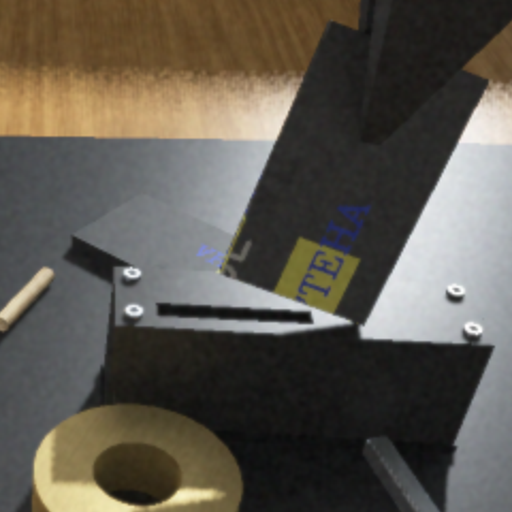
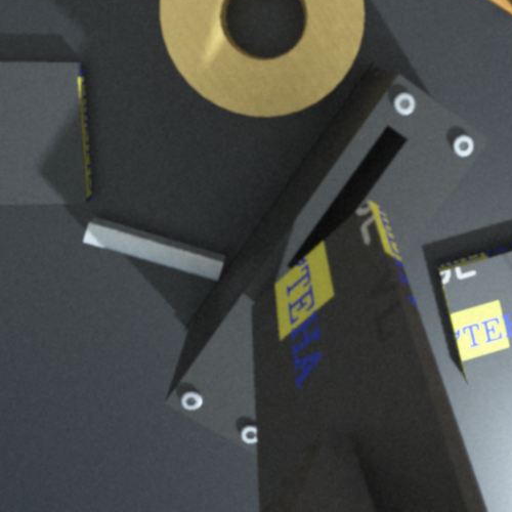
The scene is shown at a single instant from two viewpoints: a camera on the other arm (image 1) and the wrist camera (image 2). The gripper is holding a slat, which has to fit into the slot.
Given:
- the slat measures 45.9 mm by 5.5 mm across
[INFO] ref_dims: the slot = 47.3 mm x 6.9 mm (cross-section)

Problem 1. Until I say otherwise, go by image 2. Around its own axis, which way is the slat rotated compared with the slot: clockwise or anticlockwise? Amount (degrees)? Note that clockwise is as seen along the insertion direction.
clockwise, 5.2°
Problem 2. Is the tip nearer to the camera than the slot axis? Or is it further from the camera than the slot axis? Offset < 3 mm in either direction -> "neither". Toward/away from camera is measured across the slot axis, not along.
further
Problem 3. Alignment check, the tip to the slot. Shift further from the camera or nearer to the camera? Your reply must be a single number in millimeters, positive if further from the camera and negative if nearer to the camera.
-11
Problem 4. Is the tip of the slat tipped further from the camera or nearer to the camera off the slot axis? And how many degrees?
nearer, 23.6°
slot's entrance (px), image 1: (234, 313)
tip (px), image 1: (291, 297)
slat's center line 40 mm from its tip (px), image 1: (351, 171)
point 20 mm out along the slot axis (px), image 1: (245, 258)
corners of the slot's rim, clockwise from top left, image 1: (156, 302), (311, 310), (314, 324), (157, 316)
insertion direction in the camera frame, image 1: [-0.03, 0.75, 0.67]
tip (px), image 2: (314, 259)
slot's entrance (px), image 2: (346, 203)
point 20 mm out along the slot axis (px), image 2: (355, 227)
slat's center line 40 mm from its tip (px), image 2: (338, 400)
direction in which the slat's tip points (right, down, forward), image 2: [-0.14, -0.55, 0.82]
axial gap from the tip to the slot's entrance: 7 mm
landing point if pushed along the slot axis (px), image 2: (313, 250)
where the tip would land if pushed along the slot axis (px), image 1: (286, 316)
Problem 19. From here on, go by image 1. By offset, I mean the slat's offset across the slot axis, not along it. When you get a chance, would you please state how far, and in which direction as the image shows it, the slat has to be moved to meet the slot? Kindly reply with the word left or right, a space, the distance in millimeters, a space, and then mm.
left 15 mm
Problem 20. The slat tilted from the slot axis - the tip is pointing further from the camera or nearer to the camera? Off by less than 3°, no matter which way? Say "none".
nearer
